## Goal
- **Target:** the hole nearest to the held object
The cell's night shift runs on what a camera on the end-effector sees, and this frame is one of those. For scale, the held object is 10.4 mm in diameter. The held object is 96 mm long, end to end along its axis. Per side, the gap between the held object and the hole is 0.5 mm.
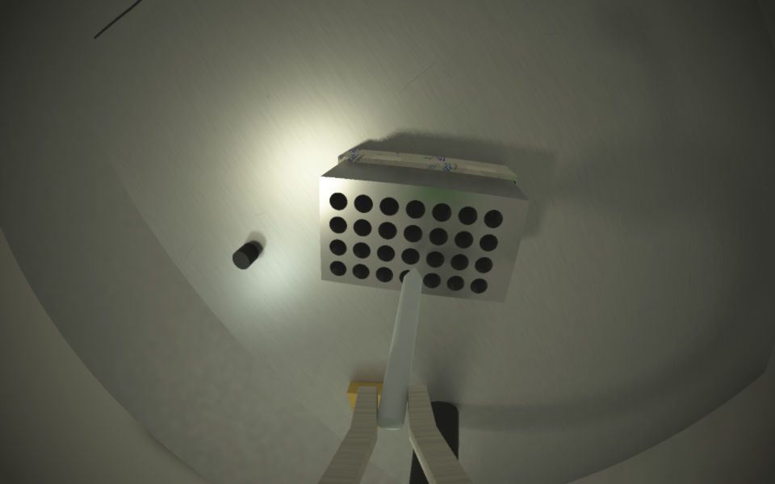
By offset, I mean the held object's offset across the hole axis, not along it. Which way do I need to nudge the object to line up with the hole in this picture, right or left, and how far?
Left, 3 mm

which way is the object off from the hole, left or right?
right

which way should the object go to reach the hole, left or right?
left

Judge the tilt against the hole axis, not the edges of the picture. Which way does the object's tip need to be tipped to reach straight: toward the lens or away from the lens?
Away from the lens, by 7.6°.

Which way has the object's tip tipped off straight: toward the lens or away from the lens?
Toward the lens, by 7.6°.
